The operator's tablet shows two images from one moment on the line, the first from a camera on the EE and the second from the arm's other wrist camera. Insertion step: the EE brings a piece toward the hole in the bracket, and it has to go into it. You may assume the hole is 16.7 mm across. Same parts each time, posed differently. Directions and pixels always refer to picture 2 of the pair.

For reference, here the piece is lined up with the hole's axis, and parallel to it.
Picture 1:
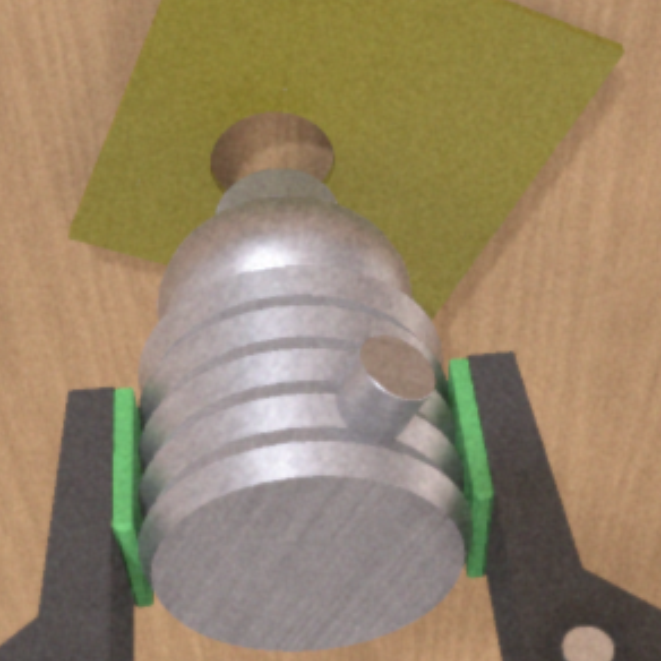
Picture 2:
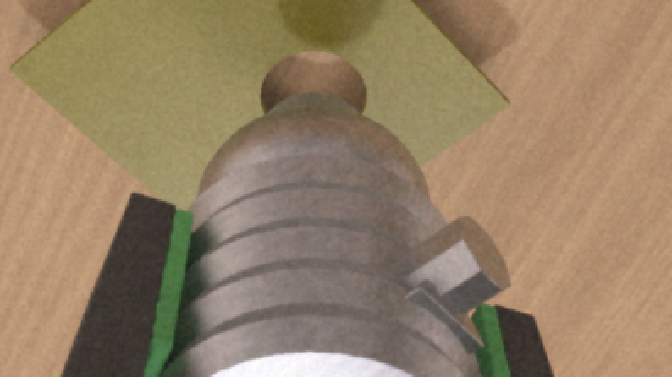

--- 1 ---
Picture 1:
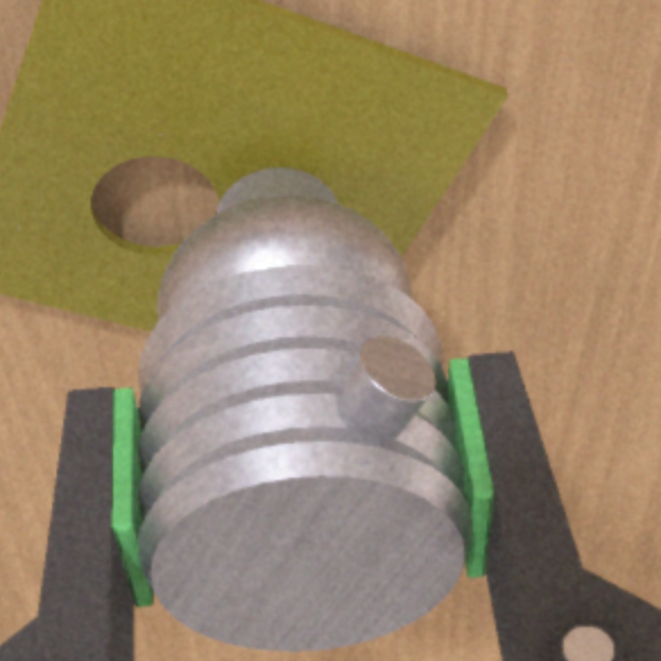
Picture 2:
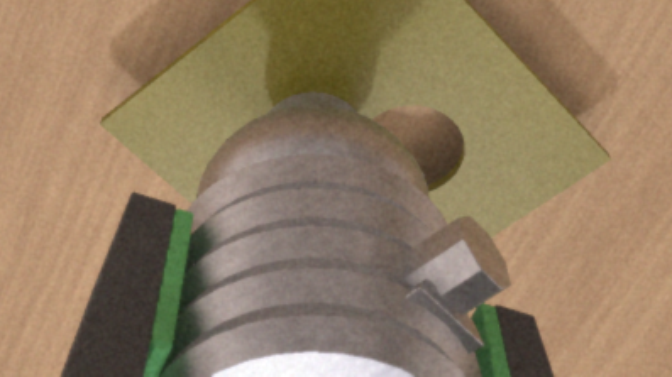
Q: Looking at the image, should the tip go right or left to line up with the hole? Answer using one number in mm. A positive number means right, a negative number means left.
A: 14

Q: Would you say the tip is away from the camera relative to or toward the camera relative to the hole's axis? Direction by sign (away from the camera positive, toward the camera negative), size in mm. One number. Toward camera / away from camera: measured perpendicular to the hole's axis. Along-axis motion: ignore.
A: -7
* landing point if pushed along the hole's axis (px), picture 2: [312, 120]

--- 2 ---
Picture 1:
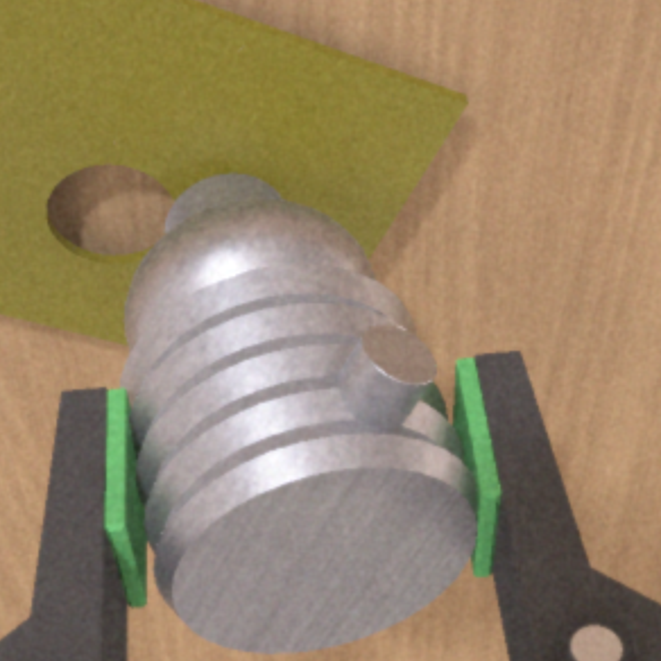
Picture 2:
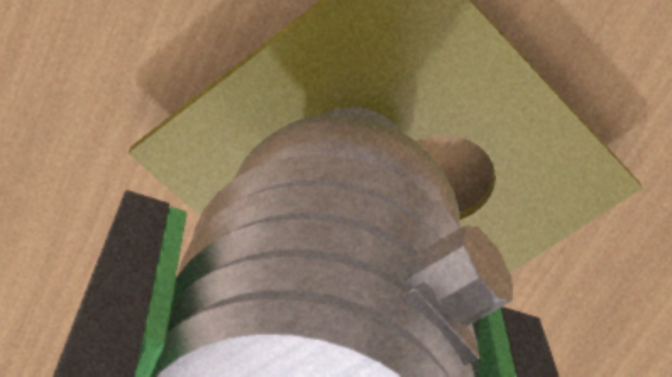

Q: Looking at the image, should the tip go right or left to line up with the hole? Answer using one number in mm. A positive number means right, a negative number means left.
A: 12

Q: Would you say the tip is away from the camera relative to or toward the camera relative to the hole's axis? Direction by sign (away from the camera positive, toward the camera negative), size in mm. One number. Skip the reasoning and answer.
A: -8
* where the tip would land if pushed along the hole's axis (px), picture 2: [355, 145]

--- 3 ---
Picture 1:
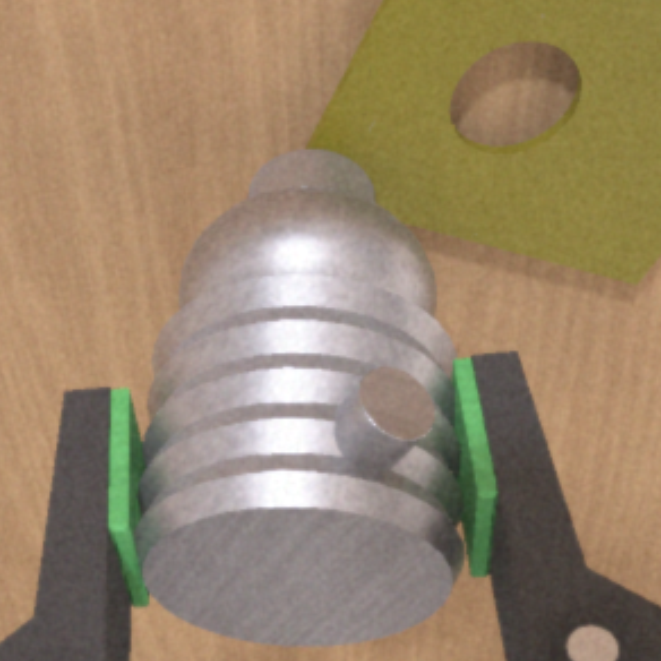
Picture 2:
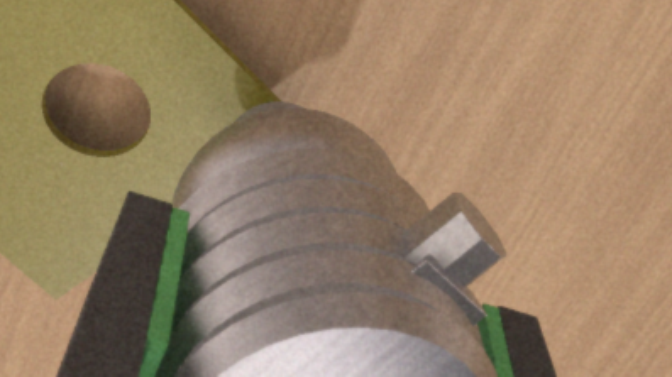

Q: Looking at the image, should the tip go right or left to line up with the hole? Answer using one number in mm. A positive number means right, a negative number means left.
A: -27
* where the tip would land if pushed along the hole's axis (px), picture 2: [277, 133]

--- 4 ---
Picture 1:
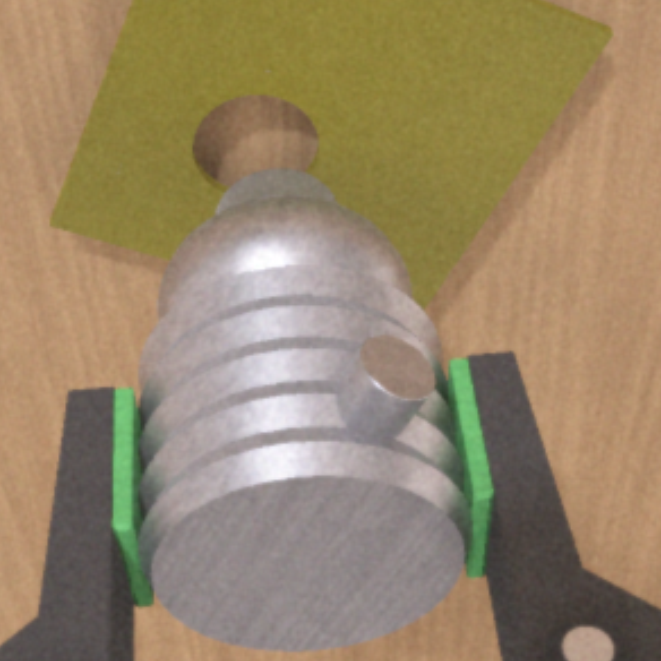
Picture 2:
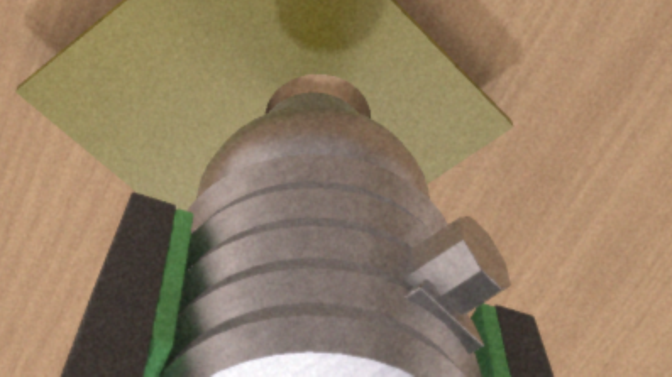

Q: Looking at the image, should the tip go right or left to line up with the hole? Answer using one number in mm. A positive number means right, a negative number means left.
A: 1

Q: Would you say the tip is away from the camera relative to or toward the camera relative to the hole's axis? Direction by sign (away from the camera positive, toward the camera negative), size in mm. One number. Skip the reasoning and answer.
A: -4
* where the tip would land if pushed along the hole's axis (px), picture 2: [313, 98]
